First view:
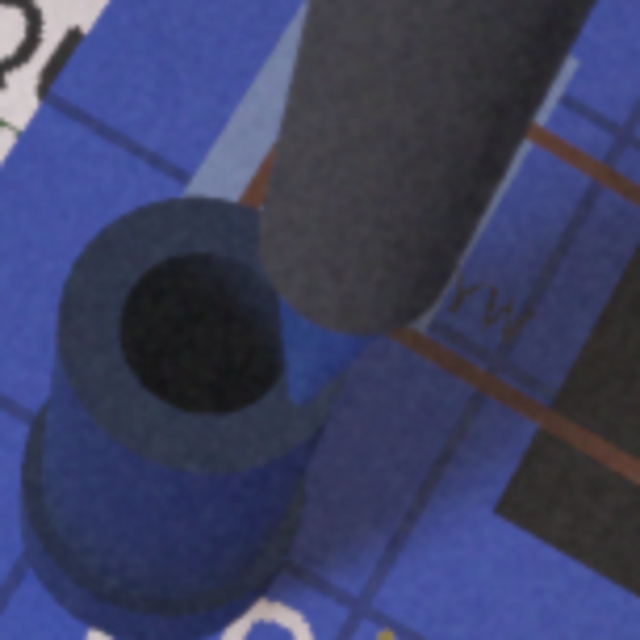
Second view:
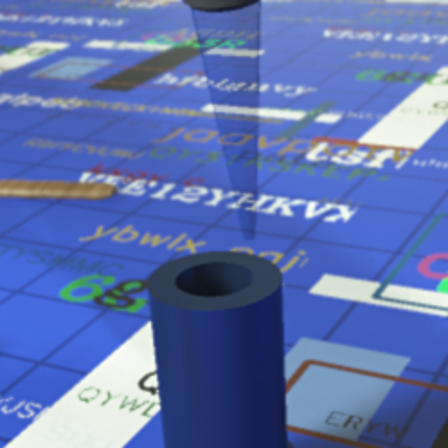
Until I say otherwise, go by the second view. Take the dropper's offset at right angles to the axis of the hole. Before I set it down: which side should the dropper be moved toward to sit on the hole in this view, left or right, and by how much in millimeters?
Left, 6.8 millimeters

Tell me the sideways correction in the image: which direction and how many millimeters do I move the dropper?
Left, 6.8 mm

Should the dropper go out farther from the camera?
Yes

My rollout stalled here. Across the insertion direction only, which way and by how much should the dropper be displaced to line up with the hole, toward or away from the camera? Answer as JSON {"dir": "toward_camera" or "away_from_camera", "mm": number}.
{"dir": "away_from_camera", "mm": 9.2}

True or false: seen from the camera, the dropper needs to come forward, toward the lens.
False

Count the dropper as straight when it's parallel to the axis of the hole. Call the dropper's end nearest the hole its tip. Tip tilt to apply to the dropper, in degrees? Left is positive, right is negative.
+3°

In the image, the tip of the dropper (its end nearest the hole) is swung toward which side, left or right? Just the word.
right

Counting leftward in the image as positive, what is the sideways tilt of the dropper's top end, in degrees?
3°

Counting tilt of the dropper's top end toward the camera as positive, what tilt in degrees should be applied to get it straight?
-6°

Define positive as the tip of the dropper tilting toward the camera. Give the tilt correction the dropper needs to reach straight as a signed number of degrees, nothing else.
6

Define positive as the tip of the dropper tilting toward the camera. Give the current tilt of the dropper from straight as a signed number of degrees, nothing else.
-6
